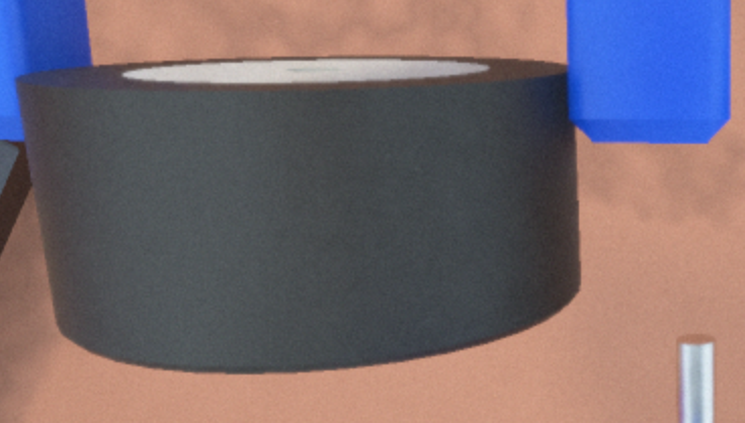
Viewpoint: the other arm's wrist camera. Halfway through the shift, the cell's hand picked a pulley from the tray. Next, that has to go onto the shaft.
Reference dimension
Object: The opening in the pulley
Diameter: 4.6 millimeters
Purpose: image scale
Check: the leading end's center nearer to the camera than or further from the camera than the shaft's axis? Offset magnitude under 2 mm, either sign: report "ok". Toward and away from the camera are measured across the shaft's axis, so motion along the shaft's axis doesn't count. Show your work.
Leading end at x=336, y=299, shaft at x=695, y=339
Gap along the axis ≈ 0.2 mm
Pushed straight on, it lands at x=336, y=301
Its miss has a component of 56.6 px further from the camera
Scale that way ≈ 3.31 px/mm
Offset = 56.6 / 3.31 = 17.1 mm
=> further
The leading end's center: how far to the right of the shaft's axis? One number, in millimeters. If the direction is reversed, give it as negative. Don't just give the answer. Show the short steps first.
Leading end at x=336, y=299, shaft at x=695, y=339
Gap along the axis ≈ 0.2 mm
Pushed straight on, it lands at x=336, y=301
Its miss has a component of 355.2 px to the left
Scale that way ≈ 12.46 px/mm
Offset = 355.2 / 12.46 = 28.5 mm
=> -28.5
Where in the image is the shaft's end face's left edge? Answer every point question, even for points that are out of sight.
x=676, y=340
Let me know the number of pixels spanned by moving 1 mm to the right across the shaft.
12.8
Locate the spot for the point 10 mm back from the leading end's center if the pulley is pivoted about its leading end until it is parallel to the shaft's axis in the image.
x=325, y=183
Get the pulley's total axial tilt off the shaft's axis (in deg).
0
